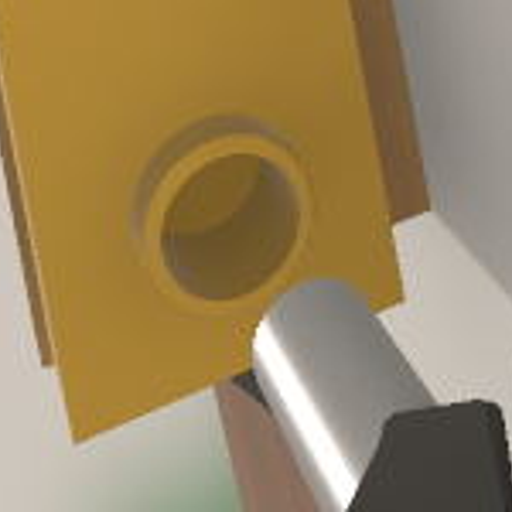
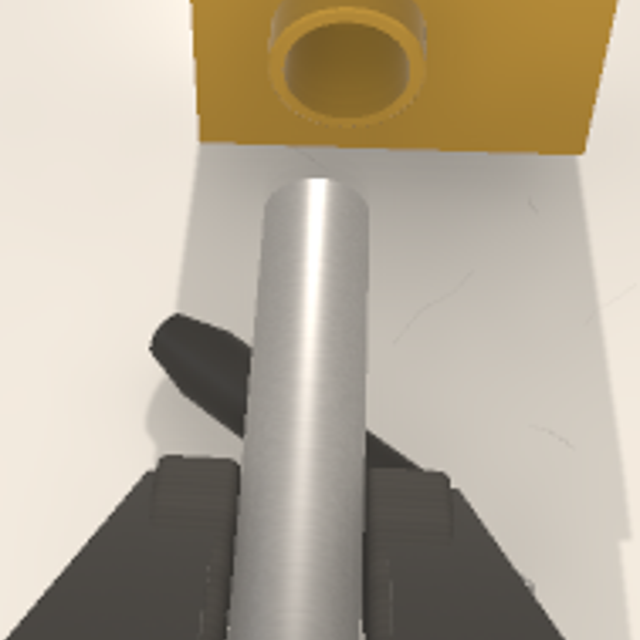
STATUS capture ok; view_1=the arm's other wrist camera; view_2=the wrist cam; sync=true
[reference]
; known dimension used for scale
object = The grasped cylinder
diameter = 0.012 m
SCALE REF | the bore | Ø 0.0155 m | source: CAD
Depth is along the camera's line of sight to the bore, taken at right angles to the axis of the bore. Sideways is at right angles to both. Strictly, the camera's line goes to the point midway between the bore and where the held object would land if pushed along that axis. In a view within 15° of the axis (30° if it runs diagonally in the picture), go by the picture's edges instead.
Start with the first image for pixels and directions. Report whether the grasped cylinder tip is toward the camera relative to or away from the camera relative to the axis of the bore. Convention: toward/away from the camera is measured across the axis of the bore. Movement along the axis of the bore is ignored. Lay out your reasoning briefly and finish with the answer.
The first image: tip at [309, 336], bore at [231, 227]
The second image: tip at [317, 207], bore at [346, 71]
Let g be the gap along the axis, d the offset away from the first image's camera, and s the offset to the right in the first image
s ≈ 1.2 mm
In the first image it looks 12.5 mm out along the axis: 0.45 g + 0.89 d - 0.01 s = 12.5
In the second image it looks 15.4 mm out along the axis: 0.66 g + 0.23 d + 0.72 s = 15.4
Solving: g = 20.8 mm, d = 3.5 mm
Answer: away
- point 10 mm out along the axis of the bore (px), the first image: [254, 267]
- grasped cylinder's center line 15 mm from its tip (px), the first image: [359, 420]
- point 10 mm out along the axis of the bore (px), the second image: [344, 128]
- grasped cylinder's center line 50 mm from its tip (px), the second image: [295, 603]
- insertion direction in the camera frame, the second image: [0.07, -0.75, 0.65]
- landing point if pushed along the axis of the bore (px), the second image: [323, 84]
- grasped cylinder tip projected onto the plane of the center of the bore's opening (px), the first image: [255, 244]
